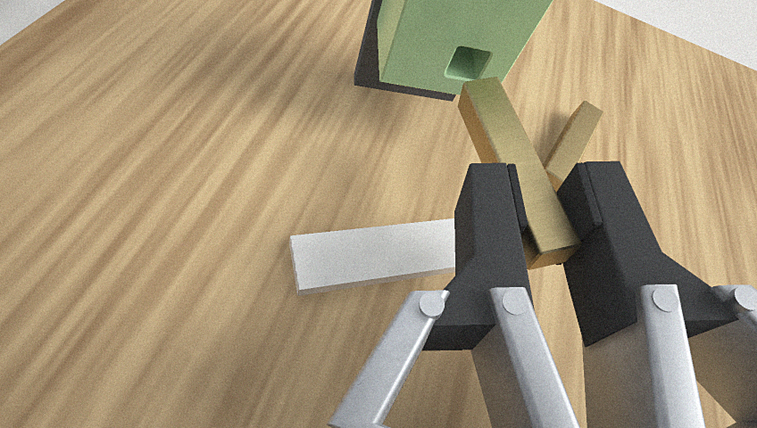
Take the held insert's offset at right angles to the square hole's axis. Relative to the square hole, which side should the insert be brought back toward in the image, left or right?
Left

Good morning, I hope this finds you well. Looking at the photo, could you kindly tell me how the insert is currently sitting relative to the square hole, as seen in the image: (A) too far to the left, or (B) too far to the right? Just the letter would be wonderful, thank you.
B

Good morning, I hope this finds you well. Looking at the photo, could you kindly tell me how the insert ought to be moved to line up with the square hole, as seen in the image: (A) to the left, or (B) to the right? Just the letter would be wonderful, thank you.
A

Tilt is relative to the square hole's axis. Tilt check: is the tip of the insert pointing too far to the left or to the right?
left

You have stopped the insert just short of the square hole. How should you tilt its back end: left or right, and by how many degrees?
Left, 10°

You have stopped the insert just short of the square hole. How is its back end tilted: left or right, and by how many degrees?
Right, 10°

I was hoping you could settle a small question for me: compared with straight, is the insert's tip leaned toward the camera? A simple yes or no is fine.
Yes

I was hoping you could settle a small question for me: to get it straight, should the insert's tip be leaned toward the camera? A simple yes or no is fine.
No

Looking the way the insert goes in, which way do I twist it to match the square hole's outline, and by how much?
Clockwise, 14°

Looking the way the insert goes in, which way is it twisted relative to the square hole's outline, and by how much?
Counterclockwise, 14°
